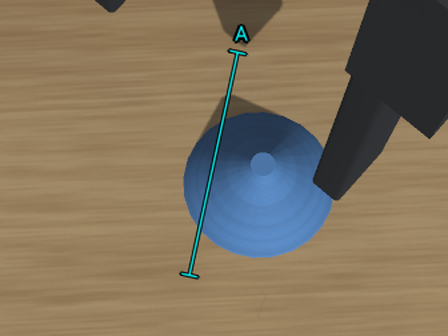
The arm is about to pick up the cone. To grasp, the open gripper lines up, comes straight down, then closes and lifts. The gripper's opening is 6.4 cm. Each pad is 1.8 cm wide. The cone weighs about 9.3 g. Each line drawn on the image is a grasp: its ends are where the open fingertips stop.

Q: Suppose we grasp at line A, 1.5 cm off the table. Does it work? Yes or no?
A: No
